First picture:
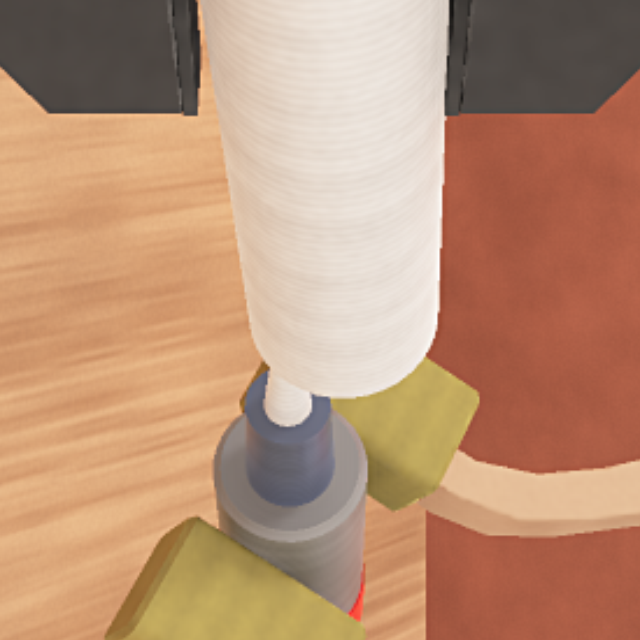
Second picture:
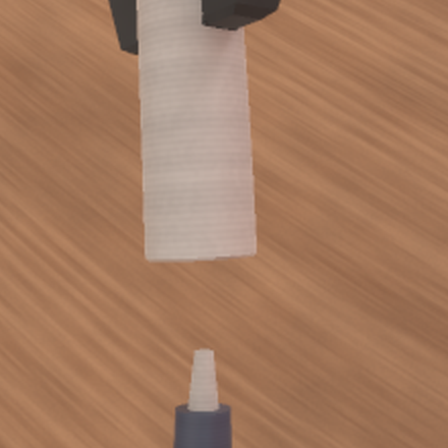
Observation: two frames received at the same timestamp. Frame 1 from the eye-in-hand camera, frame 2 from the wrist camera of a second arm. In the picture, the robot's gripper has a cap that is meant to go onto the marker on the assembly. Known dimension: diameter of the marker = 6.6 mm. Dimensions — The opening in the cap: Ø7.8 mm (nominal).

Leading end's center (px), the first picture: (343, 313)
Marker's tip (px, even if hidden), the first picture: (286, 359)
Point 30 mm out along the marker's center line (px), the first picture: (277, 88)
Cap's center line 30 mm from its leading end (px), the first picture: (325, 6)
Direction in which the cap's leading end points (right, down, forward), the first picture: [0.04, 0.59, 0.80]
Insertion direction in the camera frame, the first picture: [0.00, 0.61, 0.79]
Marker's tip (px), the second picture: (203, 350)
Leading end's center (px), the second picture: (201, 258)
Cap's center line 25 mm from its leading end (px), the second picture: (190, 24)
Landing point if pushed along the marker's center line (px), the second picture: (200, 358)
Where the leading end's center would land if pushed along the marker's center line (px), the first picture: (341, 393)

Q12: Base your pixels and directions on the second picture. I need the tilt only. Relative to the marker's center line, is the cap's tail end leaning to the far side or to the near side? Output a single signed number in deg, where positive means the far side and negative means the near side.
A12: 1

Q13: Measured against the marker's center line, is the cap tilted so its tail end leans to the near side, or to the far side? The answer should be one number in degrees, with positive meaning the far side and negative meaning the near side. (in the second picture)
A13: 1

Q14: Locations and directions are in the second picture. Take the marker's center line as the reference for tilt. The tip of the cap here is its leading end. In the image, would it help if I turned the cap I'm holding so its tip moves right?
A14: No

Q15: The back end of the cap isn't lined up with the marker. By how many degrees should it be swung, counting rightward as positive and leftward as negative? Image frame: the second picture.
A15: +2°

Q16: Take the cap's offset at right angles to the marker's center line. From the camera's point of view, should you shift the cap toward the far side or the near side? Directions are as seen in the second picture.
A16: The far side

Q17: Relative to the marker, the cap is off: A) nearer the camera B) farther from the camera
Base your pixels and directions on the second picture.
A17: A
